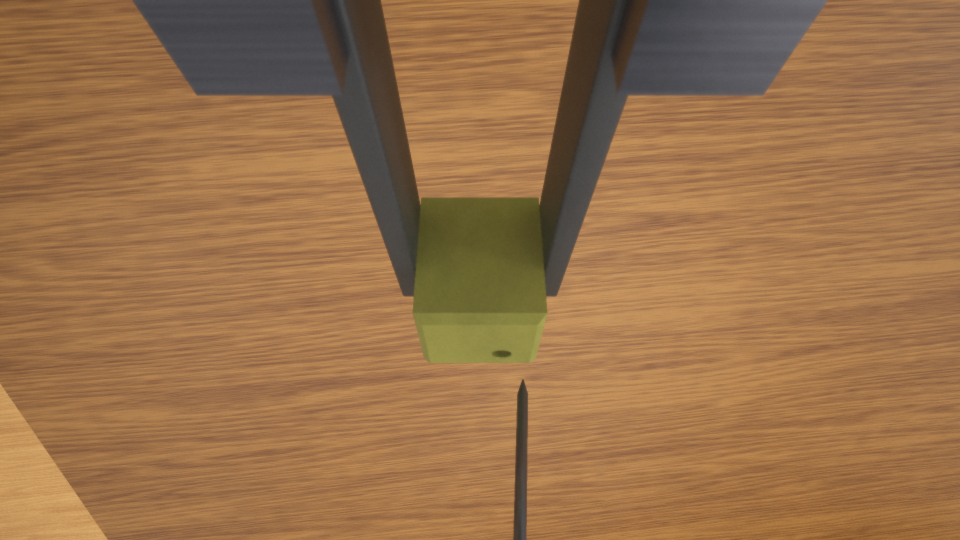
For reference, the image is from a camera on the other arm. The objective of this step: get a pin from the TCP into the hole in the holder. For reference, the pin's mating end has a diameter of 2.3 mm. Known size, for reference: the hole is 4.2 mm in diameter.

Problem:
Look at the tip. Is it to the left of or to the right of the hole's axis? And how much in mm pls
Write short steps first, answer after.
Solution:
Tip at x=523, y=379, hole at x=501, y=354
Gap along the axis ≈ 4.3 mm
Pushed straight in, it lands at x=522, y=360
Its miss has a component of 20.8 px right
Scale that way ≈ 4.63 px/mm
Offset = 20.8 / 4.63 = 4.5 mm
=> right, 4.5 mm
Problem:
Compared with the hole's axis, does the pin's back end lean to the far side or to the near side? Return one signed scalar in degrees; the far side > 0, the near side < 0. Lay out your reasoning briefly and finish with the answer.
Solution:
If it were straight, the pin would be seen about 71° from end-on
It's seen about 60° from end-on
Its back end leans 71 - 60 = 11° to the near side, so its tip points to the far side
=> -11
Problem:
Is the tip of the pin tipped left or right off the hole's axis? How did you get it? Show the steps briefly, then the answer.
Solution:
Tip at x=523, y=379
30 mm back along its center line: x=520, y=530
If it were straight, that would be at x=530, y=536
The difference has a component of 10.2 px left
At about 5.56 px/mm, that's 10.2 / 5.56 = 1.8 mm
Its back end leans asin(1.8 / 30) = 3° that way, so its tip points right
=> right
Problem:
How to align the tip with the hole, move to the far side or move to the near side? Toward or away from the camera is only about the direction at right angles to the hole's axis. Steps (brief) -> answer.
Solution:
Tip at x=523, y=379, hole at x=501, y=354
Gap along the axis ≈ 4.3 mm
Pushed straight in, it lands at x=522, y=360
Its miss has a component of 6.6 px to the far side
Scale that way ≈ 1.73 px/mm
Offset = 6.6 / 1.73 = 3.8 mm
=> near side
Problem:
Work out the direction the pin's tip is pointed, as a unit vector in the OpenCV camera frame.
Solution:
[0.07, -0.74, 0.67]
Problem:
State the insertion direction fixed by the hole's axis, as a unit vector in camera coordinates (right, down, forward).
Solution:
[0.00, -0.85, 0.52]
